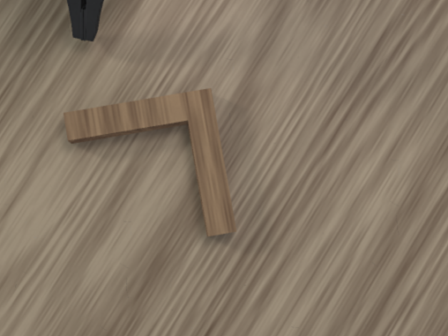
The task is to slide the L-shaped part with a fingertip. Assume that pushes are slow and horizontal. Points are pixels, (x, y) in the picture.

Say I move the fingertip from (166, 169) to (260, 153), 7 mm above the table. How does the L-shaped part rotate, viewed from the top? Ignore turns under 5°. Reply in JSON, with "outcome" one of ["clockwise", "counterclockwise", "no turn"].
{"outcome": "counterclockwise"}
